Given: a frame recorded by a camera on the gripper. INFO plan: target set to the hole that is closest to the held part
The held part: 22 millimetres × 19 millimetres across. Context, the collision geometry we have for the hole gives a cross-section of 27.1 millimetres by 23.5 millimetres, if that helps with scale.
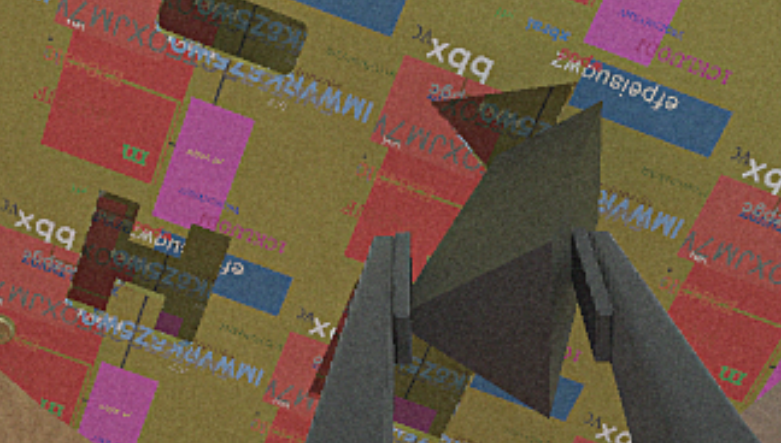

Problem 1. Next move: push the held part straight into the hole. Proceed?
Not yet. Tilt the held part's back end 9 deg right and 11 deg to the far side, pivoting on its tip. Roll it 23 deg clockwise, as seen from its back end. Shift the held part 9.1 mm left and 6.4 mm to the near side. Then guide it straight in.
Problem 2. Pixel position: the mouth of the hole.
[507, 131]
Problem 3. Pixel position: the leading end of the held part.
[565, 158]
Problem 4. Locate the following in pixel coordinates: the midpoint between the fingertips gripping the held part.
[490, 252]
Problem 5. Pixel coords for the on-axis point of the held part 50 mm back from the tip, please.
[533, 236]
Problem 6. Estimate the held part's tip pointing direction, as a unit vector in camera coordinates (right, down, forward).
[0.29, -0.24, 0.93]
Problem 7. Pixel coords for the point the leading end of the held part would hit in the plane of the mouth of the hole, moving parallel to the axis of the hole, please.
[563, 152]
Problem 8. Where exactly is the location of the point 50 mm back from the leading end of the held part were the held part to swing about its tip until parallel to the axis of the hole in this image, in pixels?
[598, 285]
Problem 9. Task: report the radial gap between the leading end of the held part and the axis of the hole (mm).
11.1 mm
